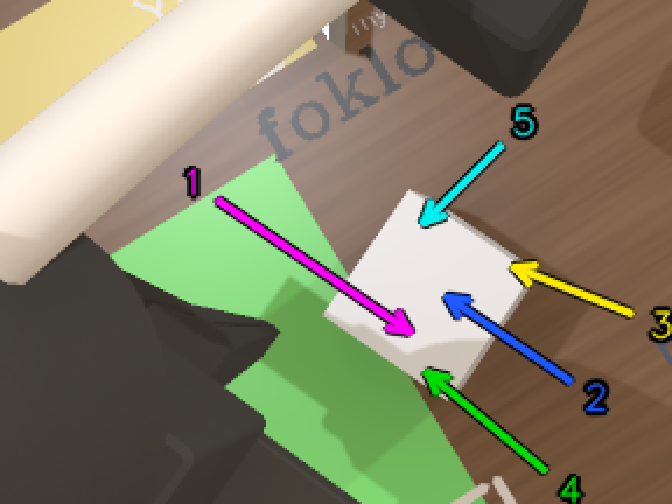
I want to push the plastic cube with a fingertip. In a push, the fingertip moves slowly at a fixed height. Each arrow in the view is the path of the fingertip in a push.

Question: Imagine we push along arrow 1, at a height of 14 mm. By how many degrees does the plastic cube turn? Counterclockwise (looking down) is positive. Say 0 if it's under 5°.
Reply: 27
